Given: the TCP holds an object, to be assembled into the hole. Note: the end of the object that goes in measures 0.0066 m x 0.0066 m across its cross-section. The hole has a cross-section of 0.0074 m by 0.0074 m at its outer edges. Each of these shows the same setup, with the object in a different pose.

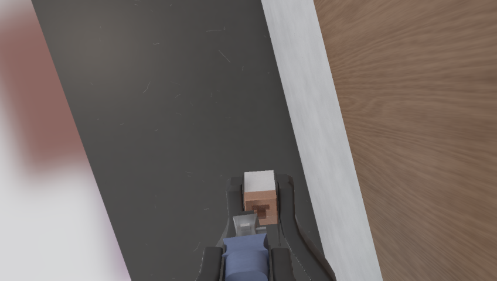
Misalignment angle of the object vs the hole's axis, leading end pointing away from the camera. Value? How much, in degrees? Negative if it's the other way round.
0
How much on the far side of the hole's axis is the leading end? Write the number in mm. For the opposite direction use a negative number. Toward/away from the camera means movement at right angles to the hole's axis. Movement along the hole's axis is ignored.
0.1
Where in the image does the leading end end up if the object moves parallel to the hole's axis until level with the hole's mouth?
(247, 213)

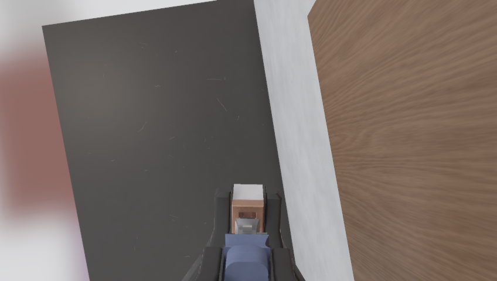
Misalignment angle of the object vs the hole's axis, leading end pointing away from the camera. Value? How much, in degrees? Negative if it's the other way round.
0
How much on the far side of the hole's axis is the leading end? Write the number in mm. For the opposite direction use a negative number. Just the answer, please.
0.0
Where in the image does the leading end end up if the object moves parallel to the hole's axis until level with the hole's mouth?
(247, 220)

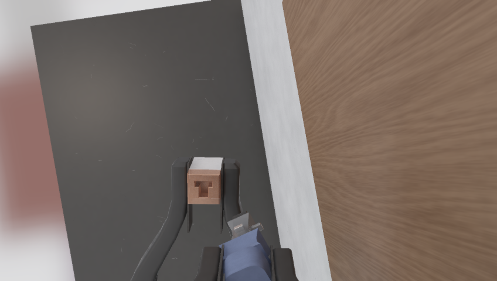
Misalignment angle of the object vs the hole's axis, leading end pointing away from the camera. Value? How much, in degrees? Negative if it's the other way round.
-7
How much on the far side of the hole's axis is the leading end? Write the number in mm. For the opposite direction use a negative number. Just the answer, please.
9.4
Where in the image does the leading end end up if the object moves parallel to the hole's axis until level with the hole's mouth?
(242, 215)

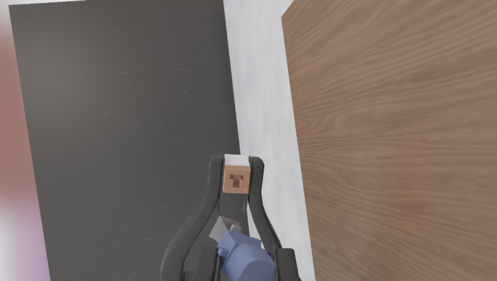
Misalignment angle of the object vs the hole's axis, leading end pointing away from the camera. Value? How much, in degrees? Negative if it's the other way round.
-4
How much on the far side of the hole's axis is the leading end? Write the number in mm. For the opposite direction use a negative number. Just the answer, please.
-2.3
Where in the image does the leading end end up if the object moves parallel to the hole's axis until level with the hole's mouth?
(217, 180)

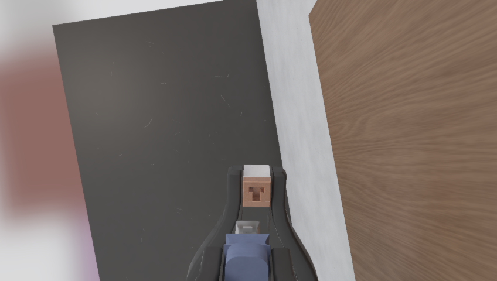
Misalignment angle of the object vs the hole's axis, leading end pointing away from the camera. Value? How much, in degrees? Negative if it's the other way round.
5
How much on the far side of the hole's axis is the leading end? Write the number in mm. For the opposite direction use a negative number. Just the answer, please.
2.0
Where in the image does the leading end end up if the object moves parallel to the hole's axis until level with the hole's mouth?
(248, 198)

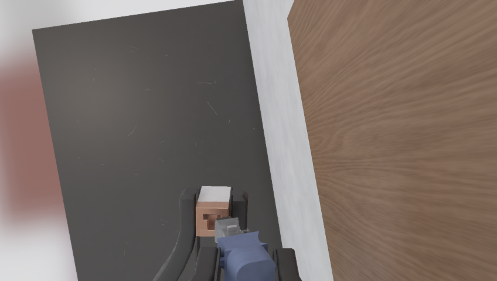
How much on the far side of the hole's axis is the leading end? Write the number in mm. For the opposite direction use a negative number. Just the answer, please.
-0.9
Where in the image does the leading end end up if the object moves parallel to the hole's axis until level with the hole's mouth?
(223, 222)
